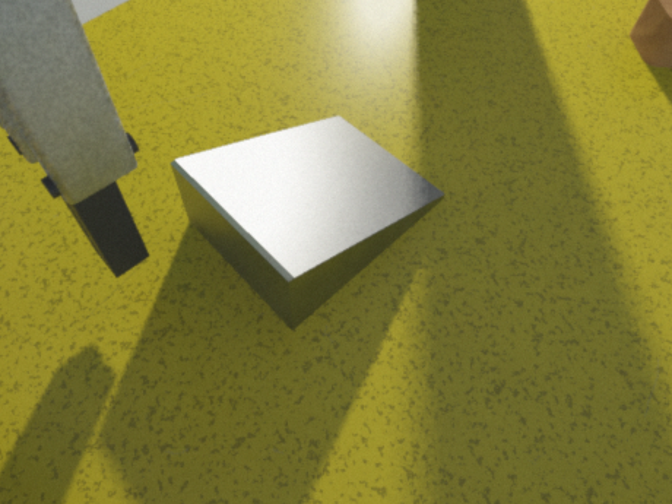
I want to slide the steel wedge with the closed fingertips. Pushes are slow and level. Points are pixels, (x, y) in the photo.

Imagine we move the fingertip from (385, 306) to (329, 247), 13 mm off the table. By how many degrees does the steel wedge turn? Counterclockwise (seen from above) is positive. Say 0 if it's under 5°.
0
